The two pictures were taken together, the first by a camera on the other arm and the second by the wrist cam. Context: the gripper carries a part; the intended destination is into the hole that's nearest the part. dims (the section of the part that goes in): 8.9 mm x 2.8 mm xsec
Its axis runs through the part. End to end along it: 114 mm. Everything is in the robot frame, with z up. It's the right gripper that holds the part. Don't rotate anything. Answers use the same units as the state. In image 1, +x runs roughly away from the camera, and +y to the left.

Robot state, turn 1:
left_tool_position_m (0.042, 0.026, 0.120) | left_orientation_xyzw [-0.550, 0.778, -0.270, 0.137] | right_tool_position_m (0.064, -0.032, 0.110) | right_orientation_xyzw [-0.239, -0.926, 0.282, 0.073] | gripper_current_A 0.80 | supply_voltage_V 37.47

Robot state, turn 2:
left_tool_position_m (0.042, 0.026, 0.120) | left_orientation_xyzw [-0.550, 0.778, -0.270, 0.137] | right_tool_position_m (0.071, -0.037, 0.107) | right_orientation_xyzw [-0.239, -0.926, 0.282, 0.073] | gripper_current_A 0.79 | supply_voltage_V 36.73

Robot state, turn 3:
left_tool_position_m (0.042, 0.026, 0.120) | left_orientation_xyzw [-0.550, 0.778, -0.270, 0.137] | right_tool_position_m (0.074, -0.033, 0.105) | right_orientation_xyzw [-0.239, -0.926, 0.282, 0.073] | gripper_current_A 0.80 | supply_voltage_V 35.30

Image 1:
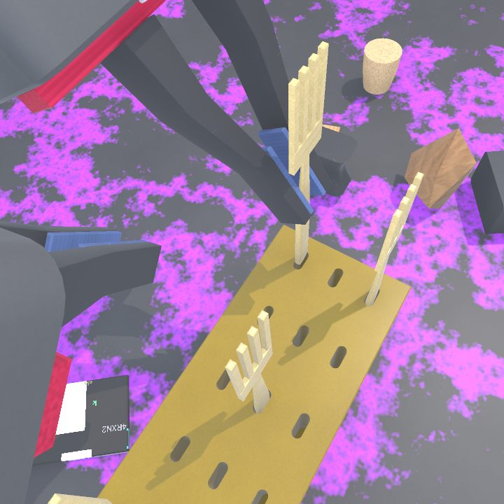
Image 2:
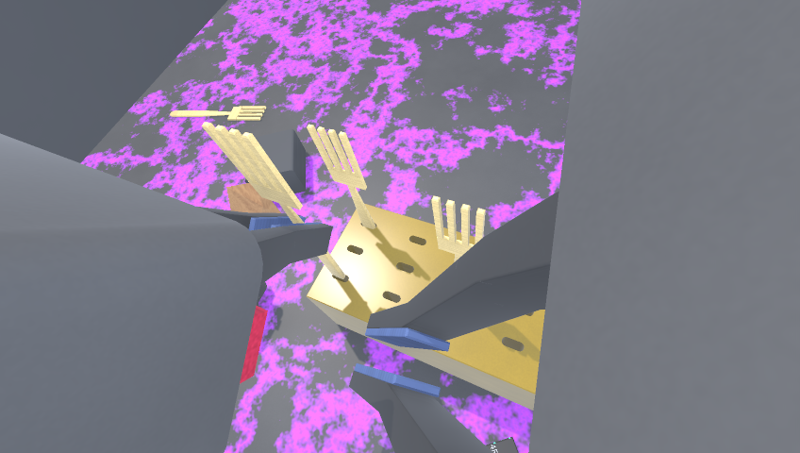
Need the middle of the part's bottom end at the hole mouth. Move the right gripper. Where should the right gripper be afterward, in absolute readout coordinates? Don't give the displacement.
(0.074, -0.033, 0.105)

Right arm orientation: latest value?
[-0.239, -0.926, 0.282, 0.073]

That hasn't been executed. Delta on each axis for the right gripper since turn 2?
(0.003, 0.004, -0.002)

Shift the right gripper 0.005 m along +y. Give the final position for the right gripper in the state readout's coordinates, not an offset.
(0.074, -0.028, 0.105)
